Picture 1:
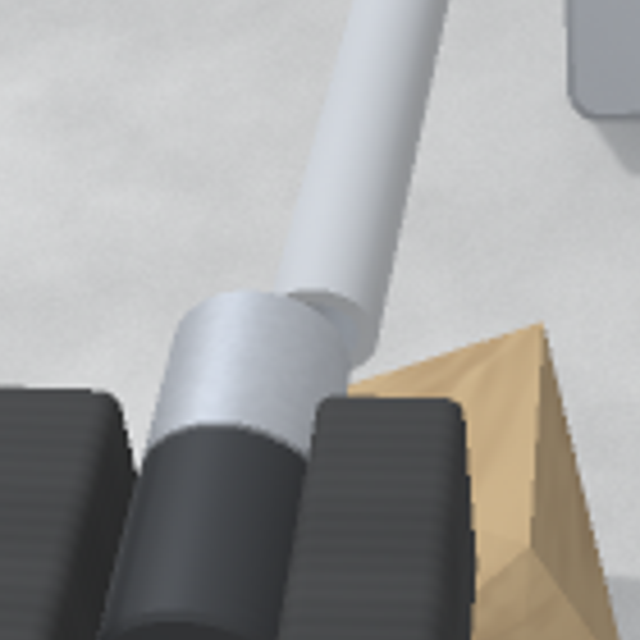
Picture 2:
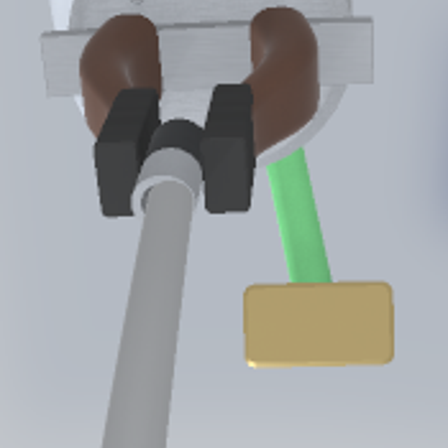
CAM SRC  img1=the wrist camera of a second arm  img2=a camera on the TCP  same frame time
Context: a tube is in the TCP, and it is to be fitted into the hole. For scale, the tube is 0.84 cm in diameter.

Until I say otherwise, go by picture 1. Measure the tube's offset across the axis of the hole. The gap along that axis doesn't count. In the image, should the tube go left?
Yes
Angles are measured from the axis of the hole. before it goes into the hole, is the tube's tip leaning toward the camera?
no
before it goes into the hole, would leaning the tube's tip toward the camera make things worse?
no
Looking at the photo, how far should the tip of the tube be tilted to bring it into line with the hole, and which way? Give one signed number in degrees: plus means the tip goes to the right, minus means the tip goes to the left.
2.0°
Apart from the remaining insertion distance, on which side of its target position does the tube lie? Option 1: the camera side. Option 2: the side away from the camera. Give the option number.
2
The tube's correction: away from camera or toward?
Toward the camera.
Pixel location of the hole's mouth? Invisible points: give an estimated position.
(261, 358)
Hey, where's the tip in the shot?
(321, 332)
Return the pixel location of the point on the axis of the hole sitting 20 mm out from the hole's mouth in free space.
(300, 180)
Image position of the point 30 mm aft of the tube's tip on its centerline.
(380, 88)
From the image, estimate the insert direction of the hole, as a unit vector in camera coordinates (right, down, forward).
[0.00, 0.56, -0.83]
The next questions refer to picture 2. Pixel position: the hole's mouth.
(163, 204)
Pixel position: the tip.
(170, 200)
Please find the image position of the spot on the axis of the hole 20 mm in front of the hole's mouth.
(149, 256)
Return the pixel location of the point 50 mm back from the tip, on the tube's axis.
(145, 363)
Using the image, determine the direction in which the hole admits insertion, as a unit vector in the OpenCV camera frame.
[0.00, -0.55, 0.83]
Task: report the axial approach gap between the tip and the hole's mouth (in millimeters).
7.9 mm
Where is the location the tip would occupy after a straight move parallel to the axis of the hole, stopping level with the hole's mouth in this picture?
(175, 182)
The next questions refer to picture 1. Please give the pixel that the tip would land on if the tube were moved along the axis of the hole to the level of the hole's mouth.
(307, 408)
